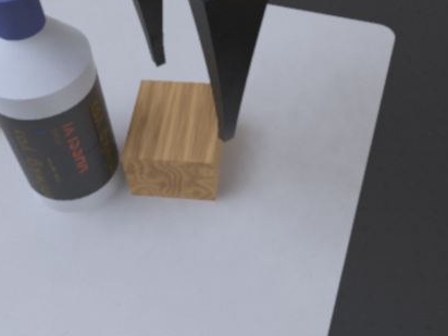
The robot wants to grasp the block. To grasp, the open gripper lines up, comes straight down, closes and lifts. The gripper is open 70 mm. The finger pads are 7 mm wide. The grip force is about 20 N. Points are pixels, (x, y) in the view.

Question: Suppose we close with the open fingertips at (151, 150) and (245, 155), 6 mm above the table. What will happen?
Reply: A finger hits the block on the way in.
